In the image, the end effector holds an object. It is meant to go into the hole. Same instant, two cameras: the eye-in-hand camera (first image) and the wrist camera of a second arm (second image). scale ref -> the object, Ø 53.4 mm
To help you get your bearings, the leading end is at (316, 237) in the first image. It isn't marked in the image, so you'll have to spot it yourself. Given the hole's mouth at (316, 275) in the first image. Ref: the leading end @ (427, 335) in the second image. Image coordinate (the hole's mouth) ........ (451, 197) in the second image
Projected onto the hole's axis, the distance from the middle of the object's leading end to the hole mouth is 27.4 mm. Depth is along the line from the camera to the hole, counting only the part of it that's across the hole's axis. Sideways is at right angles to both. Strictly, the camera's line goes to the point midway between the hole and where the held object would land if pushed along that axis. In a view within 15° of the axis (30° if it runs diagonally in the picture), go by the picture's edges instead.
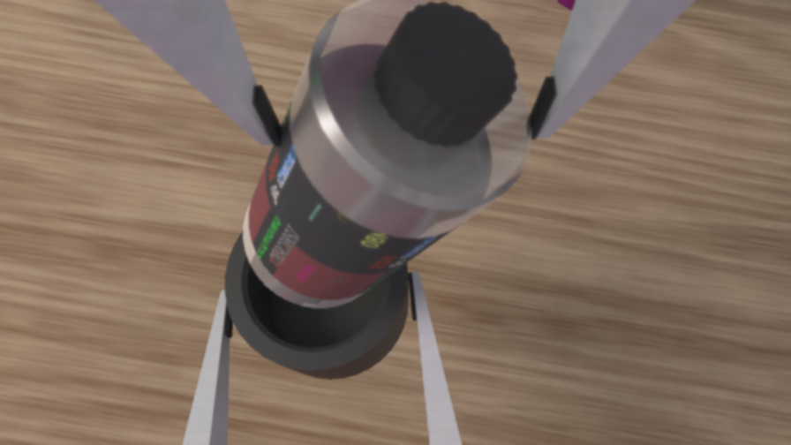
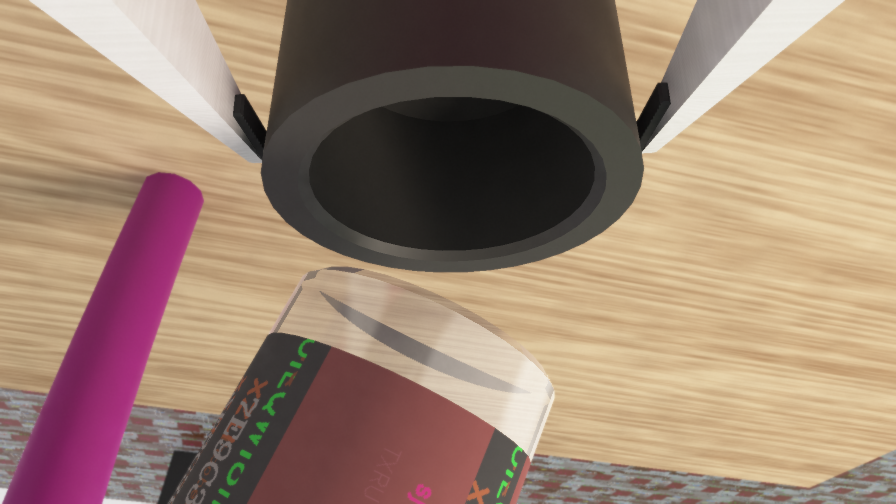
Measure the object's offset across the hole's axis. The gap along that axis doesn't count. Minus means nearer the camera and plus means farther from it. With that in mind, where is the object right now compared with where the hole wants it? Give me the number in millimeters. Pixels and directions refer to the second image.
+7 mm

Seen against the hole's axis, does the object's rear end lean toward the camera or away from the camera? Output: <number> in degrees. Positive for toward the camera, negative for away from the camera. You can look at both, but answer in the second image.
-1

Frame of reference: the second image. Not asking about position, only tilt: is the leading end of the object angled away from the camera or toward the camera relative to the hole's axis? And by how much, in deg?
toward, 1 degree

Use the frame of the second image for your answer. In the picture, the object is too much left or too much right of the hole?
Too much left

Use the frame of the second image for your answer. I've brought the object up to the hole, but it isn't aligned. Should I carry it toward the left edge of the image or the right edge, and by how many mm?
The right edge, 5 mm
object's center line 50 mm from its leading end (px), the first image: (361, 181)
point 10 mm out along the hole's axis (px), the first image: (311, 268)
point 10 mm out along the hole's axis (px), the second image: (451, 240)
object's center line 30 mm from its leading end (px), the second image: (357, 484)
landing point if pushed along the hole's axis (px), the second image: (429, 214)
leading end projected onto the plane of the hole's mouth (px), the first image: (327, 258)

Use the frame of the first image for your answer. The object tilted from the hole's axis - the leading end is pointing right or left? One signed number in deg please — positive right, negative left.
-21

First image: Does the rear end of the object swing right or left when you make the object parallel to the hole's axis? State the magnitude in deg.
left, 21 degrees
